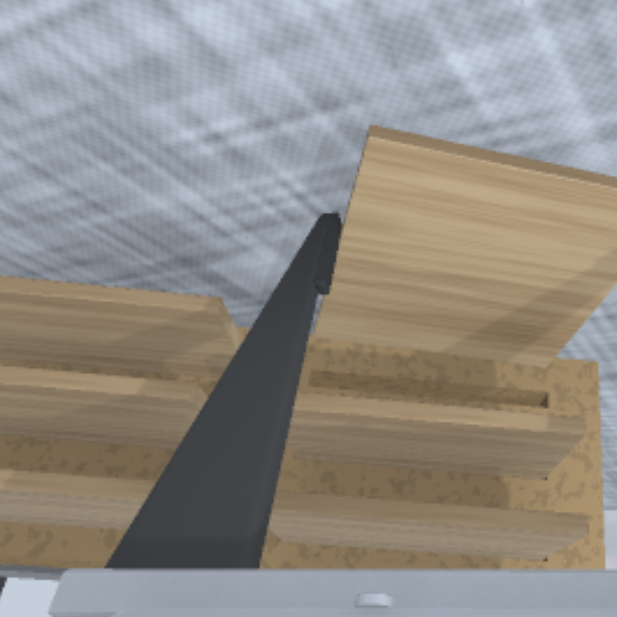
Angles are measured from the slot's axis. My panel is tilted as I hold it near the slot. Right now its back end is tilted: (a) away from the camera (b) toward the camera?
a
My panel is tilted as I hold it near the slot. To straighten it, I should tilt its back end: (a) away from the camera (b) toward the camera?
b
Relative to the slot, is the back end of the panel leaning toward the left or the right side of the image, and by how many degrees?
Toward the right side, 11 degrees
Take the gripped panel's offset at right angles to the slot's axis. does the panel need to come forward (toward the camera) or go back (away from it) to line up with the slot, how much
forward, 9 mm
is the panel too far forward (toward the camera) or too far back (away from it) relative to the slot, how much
too far back, 9 mm
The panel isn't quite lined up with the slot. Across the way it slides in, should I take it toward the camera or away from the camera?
toward
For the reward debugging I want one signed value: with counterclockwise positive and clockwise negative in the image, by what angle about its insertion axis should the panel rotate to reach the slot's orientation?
-3°
